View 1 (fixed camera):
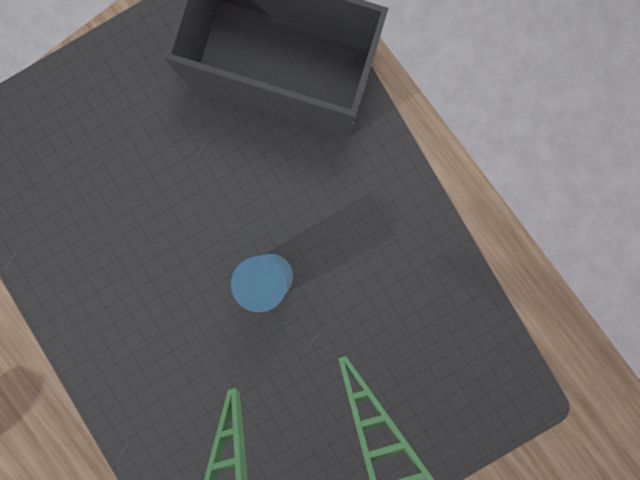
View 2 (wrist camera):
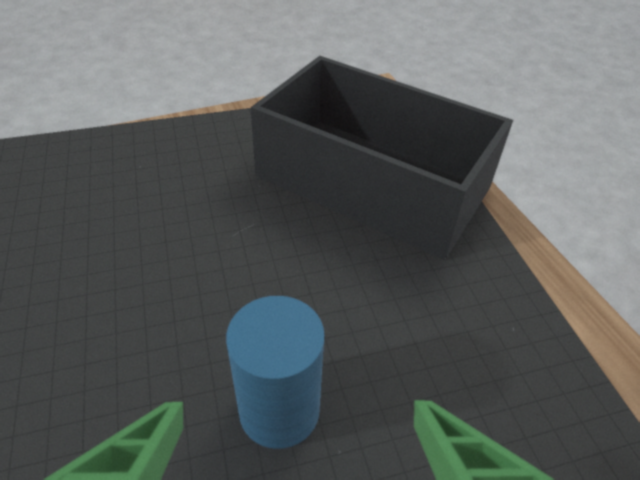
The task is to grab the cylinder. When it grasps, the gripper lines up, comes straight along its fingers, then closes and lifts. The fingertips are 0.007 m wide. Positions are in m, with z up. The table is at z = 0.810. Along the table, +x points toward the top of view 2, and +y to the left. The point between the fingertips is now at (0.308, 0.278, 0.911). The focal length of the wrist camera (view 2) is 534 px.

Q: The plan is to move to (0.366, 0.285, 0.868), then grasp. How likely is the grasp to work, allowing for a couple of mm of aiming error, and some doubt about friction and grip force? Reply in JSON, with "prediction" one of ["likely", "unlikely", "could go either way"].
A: {"prediction": "likely"}
